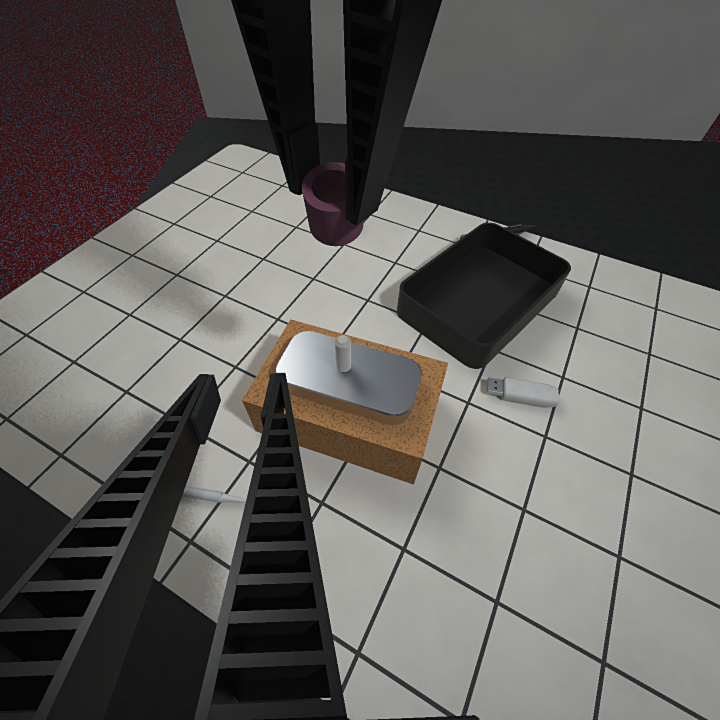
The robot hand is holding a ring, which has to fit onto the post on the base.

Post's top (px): [342, 339]
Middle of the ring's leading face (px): [336, 223]
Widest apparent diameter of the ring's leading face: 55 px
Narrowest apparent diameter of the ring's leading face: 45 px
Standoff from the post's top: 77.7 mm
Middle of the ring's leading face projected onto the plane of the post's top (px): [341, 341]
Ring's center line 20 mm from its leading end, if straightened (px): [334, 177]
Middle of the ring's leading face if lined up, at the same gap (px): [338, 221]
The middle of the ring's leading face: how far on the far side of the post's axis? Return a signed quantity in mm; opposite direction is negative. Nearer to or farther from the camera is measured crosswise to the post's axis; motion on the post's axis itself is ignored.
-1.7
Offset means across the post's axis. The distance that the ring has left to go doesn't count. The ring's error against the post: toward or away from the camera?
Toward
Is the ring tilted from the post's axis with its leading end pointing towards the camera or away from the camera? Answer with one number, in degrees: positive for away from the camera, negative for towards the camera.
16
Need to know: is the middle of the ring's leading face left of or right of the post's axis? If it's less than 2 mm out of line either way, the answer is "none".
none
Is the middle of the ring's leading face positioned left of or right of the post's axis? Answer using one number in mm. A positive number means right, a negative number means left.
-0.7
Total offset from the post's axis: 1.8 mm
